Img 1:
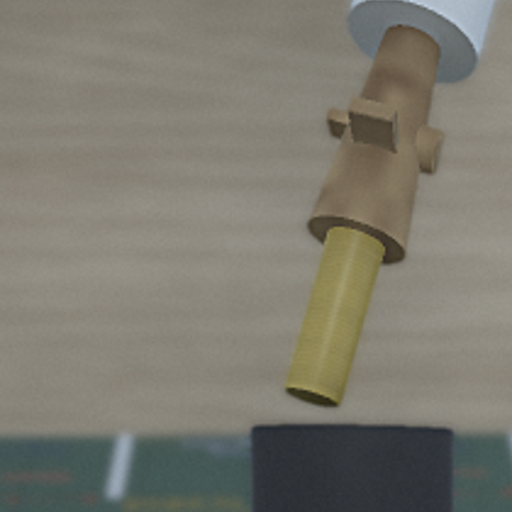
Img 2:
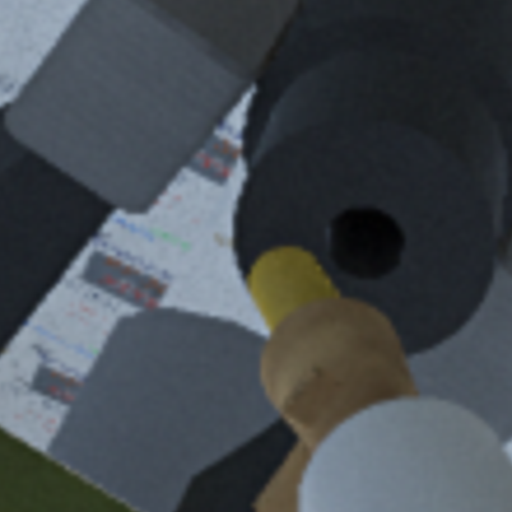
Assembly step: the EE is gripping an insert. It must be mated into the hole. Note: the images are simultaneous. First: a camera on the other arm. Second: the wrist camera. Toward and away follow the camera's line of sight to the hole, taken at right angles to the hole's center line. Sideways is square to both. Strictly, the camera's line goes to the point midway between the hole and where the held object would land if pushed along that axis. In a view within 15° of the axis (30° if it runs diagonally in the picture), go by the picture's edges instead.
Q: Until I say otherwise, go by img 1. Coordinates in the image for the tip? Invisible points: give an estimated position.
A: (311, 398)
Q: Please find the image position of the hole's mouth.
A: (353, 427)
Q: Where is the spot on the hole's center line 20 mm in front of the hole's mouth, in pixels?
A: (352, 141)
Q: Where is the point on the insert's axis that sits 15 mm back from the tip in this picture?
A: (368, 197)
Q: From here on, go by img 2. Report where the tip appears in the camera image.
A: (285, 280)
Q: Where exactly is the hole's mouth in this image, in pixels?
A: (365, 243)
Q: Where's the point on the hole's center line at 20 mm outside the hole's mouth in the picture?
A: (325, 399)
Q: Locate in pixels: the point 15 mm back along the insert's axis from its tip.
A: (346, 389)
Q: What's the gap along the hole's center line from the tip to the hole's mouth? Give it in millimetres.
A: 1.8 mm
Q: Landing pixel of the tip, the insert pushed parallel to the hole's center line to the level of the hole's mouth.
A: (289, 268)
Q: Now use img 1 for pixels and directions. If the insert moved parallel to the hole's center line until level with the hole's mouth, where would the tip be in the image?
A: (312, 425)
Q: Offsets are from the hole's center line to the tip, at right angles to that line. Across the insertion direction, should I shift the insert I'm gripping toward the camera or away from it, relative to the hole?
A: I should shift it away from the camera.
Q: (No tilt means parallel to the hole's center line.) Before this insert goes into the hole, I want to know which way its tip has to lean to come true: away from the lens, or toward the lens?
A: Away from the lens
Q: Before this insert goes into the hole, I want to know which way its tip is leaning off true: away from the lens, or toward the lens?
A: Toward the lens
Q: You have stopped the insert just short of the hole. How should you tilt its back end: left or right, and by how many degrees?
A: Left, 16°
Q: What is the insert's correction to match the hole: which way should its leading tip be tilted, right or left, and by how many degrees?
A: Right, 16 degrees
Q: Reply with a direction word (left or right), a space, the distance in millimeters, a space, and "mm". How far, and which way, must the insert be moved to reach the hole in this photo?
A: right 2.9 mm
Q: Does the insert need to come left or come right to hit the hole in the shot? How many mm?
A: Right, 2.9 mm
